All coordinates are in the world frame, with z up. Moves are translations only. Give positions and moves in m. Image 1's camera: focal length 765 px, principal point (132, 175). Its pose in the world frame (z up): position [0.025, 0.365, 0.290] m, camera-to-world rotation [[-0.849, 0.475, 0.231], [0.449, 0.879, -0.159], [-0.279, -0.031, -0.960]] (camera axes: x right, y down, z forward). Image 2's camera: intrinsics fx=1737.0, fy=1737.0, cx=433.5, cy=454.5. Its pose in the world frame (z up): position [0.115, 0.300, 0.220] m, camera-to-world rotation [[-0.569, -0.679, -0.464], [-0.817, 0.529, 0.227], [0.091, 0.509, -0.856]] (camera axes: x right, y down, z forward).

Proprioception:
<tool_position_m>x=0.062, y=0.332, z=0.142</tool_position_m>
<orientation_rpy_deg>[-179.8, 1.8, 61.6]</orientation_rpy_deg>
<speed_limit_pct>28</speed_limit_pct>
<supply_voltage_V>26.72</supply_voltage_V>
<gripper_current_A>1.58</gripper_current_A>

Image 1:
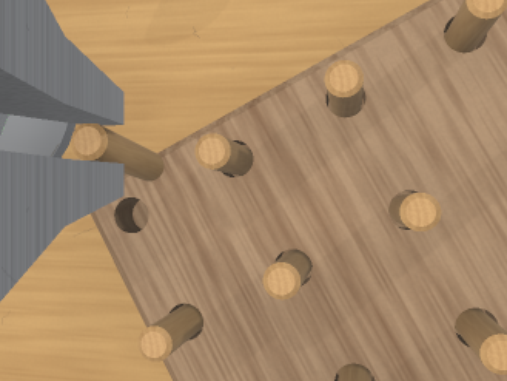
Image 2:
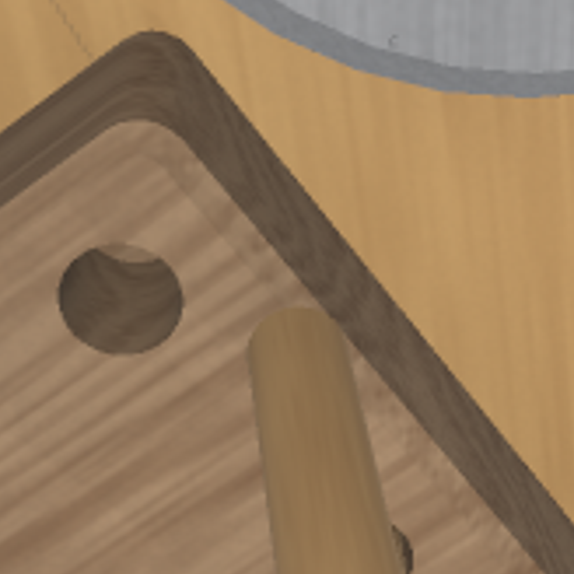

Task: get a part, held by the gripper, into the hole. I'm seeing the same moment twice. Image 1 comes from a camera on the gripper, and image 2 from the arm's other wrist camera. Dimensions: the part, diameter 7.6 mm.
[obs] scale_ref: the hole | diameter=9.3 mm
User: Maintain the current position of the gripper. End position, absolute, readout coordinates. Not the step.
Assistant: x=0.062, y=0.332, z=0.142
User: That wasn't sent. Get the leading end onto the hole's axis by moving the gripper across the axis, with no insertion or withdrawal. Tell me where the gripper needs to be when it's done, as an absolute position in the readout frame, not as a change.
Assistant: x=0.073, y=0.340, z=0.142
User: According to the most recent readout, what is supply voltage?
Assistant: 26.72 V
